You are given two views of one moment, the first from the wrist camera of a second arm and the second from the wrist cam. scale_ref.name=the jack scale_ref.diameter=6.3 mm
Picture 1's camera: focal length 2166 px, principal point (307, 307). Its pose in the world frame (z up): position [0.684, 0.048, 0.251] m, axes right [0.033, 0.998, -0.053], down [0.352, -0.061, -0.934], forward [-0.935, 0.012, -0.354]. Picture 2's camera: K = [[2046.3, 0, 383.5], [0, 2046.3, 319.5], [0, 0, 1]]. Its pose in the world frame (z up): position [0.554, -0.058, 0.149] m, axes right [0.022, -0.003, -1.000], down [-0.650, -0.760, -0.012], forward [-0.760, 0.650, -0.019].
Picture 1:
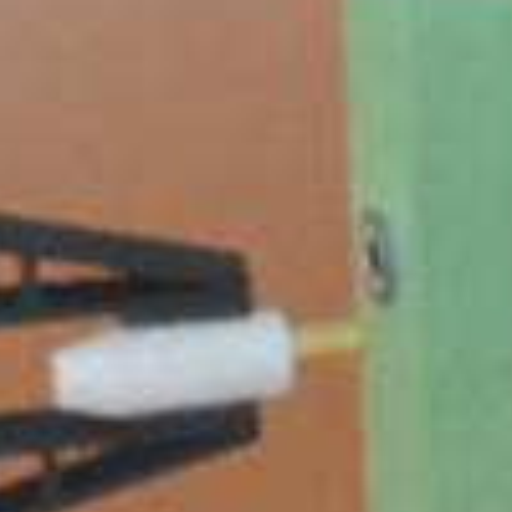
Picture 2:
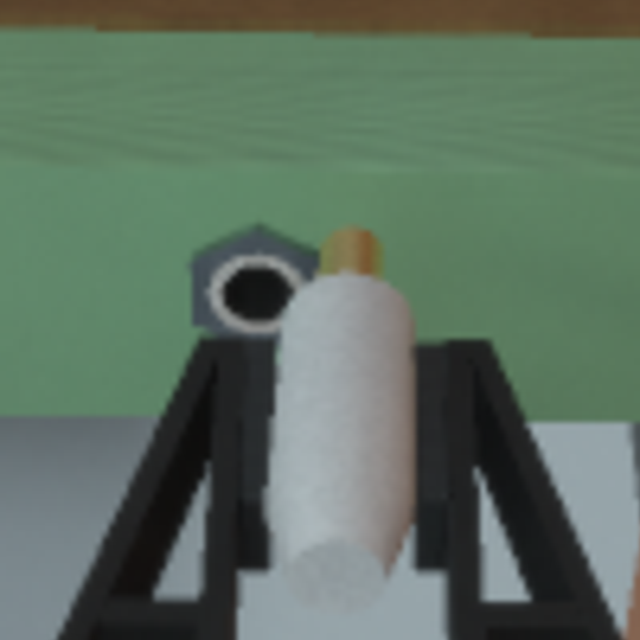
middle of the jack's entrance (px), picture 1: (374, 258)
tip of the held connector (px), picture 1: (364, 341)
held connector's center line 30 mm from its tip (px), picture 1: (132, 370)
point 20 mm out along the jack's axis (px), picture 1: (224, 279)
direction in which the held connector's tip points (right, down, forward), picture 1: [0.97, -0.12, 0.23]
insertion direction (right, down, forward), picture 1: [0.96, -0.14, 0.22]
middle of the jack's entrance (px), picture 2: (258, 294)
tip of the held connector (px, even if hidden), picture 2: (352, 249)
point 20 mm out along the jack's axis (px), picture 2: (247, 441)
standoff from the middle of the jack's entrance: 4.0 mm
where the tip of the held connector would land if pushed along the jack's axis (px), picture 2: (352, 222)
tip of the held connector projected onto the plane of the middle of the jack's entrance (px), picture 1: (394, 337)

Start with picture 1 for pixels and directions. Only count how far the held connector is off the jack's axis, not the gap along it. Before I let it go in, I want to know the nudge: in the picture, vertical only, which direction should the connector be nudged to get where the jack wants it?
Up

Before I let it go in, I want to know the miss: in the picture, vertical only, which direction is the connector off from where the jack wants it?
Down

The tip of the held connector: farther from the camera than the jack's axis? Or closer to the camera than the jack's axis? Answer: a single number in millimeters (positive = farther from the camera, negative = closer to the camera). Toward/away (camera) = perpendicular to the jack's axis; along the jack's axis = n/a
-4.1

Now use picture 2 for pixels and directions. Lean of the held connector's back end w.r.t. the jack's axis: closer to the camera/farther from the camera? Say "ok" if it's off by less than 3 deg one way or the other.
ok
